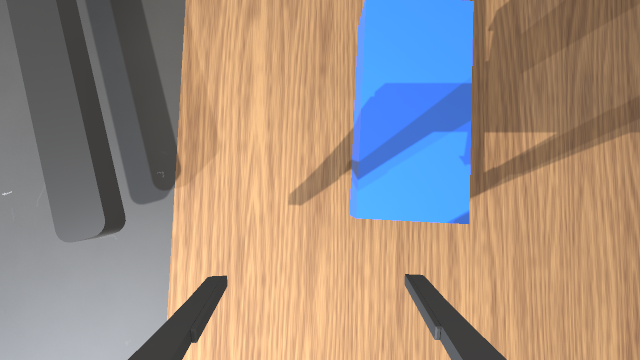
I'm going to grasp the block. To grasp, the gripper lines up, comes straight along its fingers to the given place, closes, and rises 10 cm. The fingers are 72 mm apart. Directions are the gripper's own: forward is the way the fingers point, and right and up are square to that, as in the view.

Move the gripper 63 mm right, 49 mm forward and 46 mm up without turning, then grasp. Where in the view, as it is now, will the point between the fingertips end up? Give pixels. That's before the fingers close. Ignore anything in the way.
[431, 154]

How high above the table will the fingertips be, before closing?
11 mm

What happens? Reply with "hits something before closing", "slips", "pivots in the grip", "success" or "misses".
hits something before closing

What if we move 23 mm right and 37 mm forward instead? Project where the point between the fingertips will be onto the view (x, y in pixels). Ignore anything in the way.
[358, 242]
